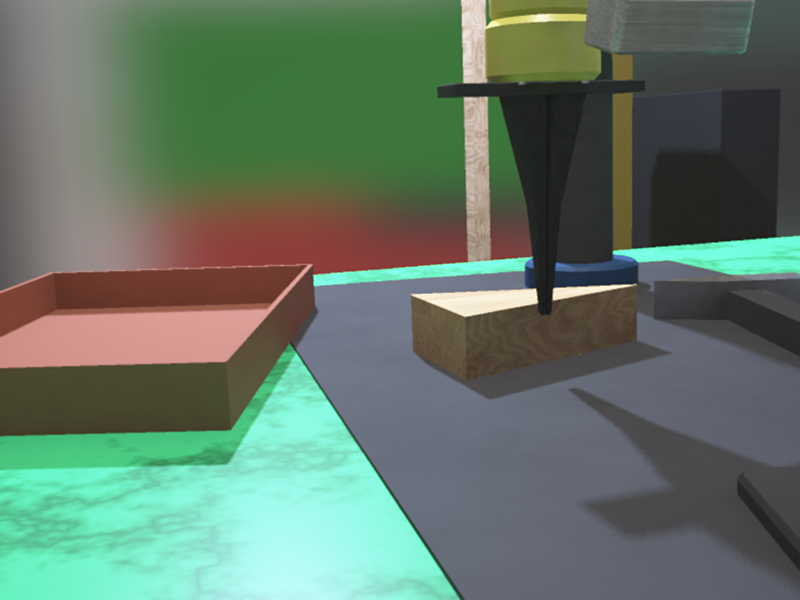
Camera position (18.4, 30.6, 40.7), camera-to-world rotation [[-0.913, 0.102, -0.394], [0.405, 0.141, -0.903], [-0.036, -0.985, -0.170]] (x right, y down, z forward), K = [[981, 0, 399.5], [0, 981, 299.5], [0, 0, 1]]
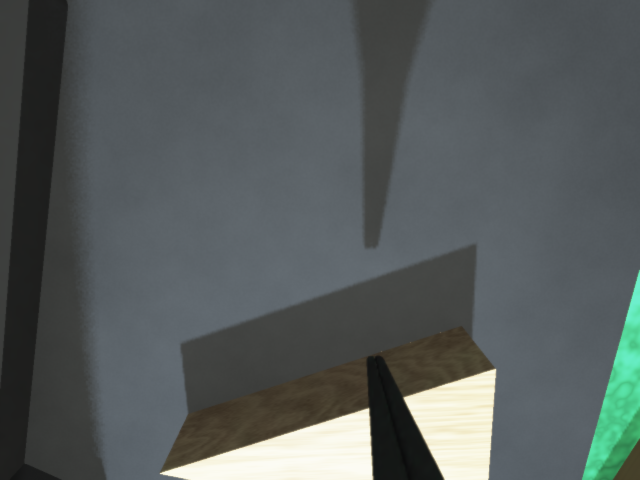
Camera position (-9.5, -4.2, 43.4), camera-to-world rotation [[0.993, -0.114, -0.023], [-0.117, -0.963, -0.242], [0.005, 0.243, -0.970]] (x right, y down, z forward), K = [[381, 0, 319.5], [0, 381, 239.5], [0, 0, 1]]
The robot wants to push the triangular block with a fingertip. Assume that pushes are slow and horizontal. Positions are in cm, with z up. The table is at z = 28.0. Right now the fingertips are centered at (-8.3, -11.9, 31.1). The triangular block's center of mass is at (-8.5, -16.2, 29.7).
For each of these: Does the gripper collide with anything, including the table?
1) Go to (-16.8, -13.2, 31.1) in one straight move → No
